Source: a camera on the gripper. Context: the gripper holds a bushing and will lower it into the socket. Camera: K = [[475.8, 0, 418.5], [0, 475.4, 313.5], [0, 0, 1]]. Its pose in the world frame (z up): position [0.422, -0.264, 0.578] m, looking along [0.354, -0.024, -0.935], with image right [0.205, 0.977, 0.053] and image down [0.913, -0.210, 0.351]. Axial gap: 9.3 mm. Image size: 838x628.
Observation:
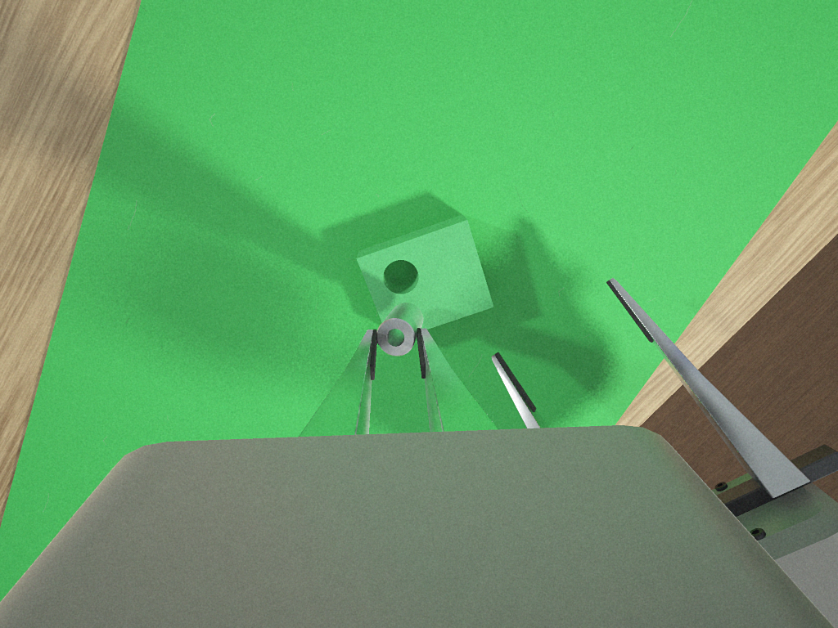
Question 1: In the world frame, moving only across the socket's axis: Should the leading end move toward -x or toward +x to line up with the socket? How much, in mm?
-x, 15.9 mm
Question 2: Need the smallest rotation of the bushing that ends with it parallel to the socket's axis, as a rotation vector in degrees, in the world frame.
[-7, 10, 0]
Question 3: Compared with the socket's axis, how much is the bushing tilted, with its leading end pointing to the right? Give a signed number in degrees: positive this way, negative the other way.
9
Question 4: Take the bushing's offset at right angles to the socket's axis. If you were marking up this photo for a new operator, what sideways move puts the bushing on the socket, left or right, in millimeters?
Left, 1.1 mm
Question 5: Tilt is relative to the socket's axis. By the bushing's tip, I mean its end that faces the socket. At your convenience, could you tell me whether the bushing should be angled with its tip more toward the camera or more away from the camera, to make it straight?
Toward
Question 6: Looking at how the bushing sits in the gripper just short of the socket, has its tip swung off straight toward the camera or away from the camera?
Its tip has swung 9° away from the camera.
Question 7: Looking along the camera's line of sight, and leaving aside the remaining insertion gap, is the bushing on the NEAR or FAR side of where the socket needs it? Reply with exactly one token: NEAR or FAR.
FAR
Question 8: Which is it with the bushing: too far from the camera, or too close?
Too far from the camera, 15.9 mm.
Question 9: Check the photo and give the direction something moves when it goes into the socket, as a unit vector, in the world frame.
[0.00, 0.00, -1.00]
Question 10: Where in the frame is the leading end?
(406, 319)
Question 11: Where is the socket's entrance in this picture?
(400, 277)
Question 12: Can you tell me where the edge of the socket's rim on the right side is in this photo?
(418, 276)
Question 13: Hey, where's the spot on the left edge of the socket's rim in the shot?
(383, 278)
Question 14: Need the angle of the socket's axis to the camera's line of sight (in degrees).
16°
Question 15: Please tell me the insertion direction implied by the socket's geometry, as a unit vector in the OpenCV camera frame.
[-0.05, -0.35, 0.94]
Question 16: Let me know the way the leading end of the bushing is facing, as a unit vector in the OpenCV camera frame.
[0.11, -0.21, 0.97]
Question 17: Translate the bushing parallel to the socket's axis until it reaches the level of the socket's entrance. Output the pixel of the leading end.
(406, 311)
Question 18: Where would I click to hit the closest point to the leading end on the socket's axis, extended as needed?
(401, 283)
